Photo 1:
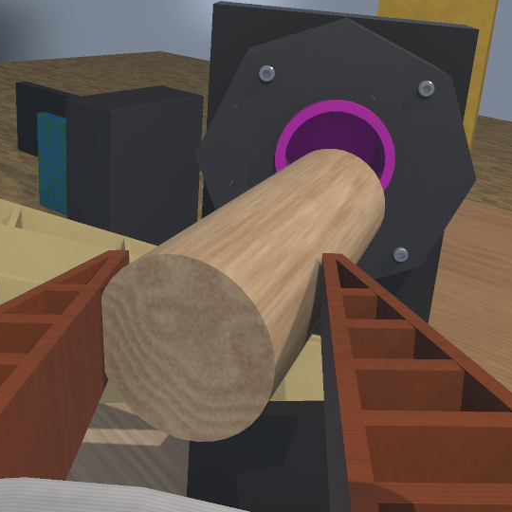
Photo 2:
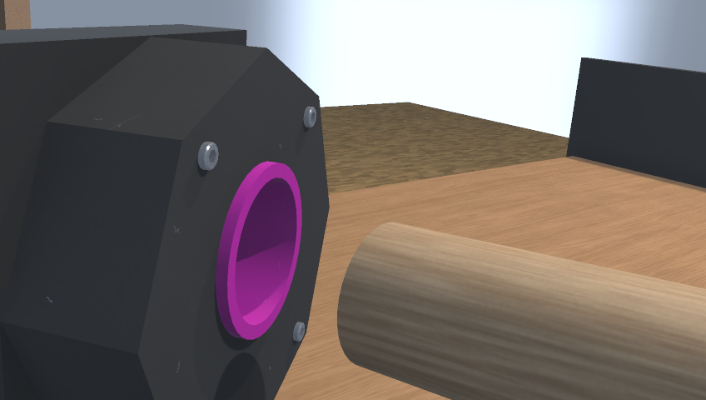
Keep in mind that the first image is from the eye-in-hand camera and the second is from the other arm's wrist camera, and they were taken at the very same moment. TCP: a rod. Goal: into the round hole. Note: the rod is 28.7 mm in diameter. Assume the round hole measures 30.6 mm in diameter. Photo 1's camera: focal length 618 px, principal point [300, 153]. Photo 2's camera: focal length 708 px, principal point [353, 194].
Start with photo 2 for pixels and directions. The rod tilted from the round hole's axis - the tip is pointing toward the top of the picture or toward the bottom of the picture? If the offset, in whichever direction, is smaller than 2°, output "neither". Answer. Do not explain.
Up

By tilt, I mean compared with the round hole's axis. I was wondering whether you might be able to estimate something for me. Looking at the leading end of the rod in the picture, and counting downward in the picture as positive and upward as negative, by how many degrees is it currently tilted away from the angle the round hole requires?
-4°

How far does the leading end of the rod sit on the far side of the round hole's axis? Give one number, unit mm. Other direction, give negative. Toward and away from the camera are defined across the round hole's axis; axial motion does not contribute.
-0.1

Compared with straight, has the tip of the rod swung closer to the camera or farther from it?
farther

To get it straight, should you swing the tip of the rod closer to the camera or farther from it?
closer
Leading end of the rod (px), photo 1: [331, 201]
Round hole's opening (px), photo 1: [335, 160]
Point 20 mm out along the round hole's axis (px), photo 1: [339, 181]
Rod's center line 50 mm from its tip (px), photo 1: [263, 268]
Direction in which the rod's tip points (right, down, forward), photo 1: [0.31, -0.18, 0.93]
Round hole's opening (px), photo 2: [268, 250]
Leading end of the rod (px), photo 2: [381, 294]
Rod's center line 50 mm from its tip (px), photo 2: [648, 370]
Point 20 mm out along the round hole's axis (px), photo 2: [361, 267]
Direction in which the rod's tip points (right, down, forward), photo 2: [-0.81, -0.16, 0.57]
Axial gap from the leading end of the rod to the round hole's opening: 25.0 mm
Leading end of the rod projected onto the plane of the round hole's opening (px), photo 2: [264, 272]
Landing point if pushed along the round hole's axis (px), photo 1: [327, 172]
